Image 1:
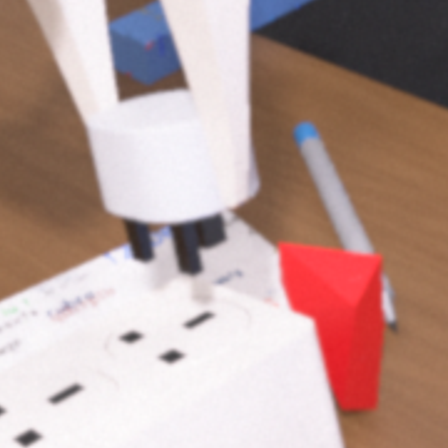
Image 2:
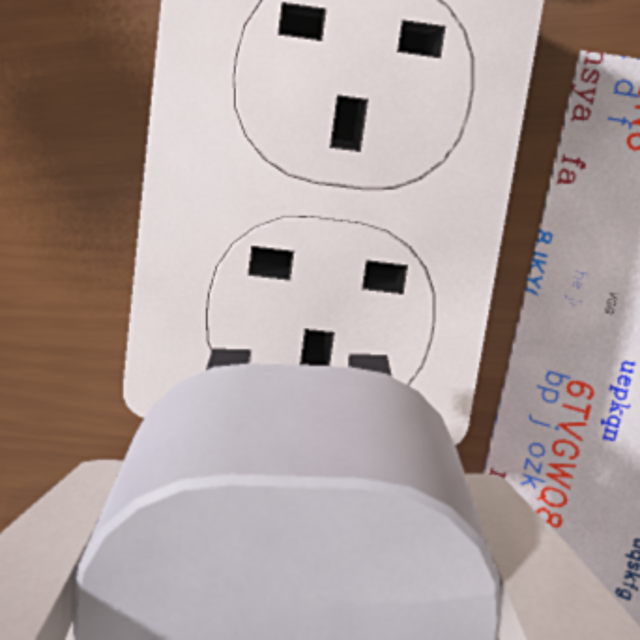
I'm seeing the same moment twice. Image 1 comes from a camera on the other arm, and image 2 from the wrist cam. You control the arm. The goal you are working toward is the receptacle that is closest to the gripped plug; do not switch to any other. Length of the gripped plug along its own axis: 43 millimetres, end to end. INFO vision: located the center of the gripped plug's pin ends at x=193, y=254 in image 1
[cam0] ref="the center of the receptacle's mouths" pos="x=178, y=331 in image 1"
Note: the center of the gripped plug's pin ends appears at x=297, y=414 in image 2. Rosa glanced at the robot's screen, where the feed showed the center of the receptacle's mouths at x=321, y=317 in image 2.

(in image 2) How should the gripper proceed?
Swing the gripped plug's tail end 4° toward the camera, pivoting on its tip. Twist it 5° clockwise, as seen from its tail end. Shift the gripped plug 4.7 mm right and 9.2 mm toward the camera. Then push it straight in.
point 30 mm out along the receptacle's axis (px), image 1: x=150, y=238
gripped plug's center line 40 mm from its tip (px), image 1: x=165, y=119
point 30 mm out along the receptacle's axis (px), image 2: x=326, y=383
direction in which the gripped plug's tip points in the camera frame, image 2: [-0.03, -0.22, 0.97]
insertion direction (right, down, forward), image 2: [-0.04, -0.15, 0.99]
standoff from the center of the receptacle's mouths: 20.9 mm
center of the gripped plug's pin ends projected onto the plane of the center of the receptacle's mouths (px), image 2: x=298, y=364
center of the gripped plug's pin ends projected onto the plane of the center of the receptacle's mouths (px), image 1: x=211, y=319
